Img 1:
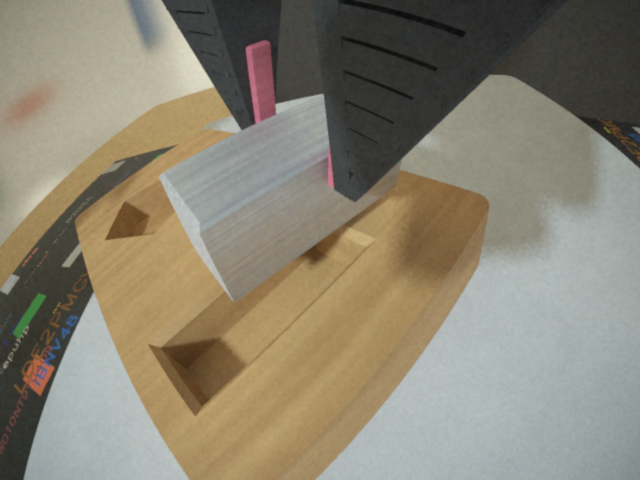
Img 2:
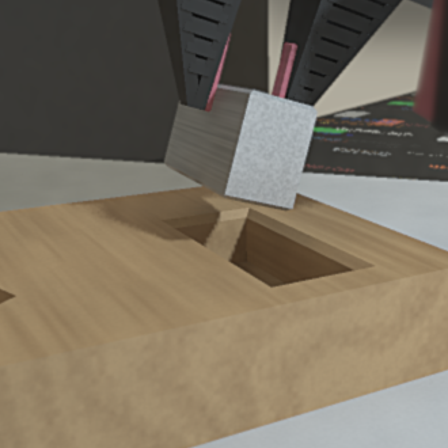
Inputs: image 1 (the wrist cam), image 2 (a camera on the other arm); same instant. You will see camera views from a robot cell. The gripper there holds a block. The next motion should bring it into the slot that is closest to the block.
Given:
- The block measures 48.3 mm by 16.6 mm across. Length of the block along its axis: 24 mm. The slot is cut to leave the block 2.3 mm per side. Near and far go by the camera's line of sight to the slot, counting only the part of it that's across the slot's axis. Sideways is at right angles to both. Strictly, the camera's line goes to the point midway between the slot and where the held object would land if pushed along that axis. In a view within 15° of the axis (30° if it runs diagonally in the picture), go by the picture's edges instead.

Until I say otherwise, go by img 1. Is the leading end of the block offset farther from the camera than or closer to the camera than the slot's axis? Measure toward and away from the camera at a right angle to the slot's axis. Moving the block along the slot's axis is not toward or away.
farther
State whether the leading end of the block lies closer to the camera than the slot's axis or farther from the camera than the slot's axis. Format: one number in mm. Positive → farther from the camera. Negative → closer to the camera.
+8.2
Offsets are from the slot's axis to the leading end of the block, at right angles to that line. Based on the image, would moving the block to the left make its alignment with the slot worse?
No
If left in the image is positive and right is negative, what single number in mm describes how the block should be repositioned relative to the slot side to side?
+16.3 mm
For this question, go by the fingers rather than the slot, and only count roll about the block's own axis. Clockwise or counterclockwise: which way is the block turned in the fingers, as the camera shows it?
clockwise
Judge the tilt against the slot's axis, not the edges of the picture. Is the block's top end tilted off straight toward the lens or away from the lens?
Toward the lens, 15 degrees.
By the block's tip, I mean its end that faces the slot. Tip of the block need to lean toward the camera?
Yes
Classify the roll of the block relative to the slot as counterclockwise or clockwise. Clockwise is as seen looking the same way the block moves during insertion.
clockwise
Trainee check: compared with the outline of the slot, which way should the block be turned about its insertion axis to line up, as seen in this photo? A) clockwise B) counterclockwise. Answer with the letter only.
B
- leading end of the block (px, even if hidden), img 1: (301, 217)
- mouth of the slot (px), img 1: (258, 294)
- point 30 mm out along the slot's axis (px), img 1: (200, 187)
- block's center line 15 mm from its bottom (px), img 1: (298, 169)
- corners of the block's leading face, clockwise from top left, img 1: (201, 252), (349, 160), (390, 188), (236, 298)
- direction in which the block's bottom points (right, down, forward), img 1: [-0.01, 0.59, 0.81]
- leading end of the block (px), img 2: (221, 187)
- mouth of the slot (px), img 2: (258, 241)
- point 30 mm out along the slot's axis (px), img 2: (257, 111)
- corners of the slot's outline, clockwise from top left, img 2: (171, 221), (246, 210), (362, 265), (275, 282)
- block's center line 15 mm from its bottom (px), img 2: (236, 128)
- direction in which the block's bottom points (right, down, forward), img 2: [-0.25, 0.97, 0.07]
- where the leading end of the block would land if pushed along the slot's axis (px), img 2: (222, 223)
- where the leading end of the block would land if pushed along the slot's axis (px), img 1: (310, 245)
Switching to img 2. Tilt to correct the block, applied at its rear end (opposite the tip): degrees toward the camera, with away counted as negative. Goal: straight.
8°
